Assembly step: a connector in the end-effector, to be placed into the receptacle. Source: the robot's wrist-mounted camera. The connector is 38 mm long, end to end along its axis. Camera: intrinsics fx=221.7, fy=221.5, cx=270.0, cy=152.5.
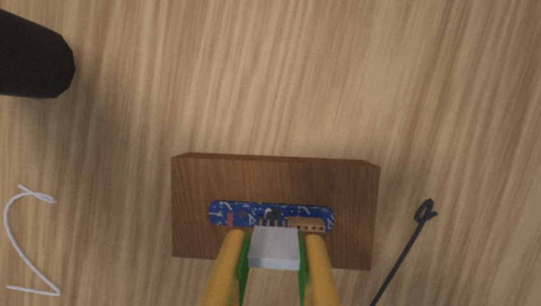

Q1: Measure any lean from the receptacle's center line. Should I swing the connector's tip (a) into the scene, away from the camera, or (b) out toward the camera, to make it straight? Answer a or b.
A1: a

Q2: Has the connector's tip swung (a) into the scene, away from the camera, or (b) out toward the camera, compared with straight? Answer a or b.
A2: b

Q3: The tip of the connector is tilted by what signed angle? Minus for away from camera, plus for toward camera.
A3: +9°

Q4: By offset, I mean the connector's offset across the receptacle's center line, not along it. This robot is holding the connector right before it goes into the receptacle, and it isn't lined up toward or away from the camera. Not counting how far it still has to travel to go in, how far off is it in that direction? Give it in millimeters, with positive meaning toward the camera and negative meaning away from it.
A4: +6.8 mm

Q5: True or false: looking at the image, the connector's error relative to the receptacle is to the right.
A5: False
